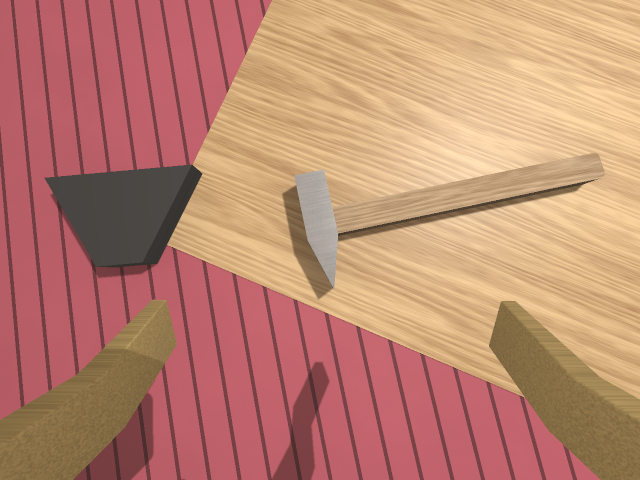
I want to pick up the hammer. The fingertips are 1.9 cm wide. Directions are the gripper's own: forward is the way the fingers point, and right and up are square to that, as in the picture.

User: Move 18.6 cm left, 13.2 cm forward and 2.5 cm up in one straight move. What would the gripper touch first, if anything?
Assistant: The trapezoidal plastic block

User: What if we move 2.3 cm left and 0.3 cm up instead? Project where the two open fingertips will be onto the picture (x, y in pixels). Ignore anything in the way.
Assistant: [99, 315] and [424, 317]

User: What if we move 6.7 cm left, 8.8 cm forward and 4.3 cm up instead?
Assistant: [107, 154] and [304, 154]

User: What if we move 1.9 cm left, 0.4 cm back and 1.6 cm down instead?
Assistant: [120, 368] and [435, 370]

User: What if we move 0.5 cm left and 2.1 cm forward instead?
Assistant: [182, 289] and [454, 290]
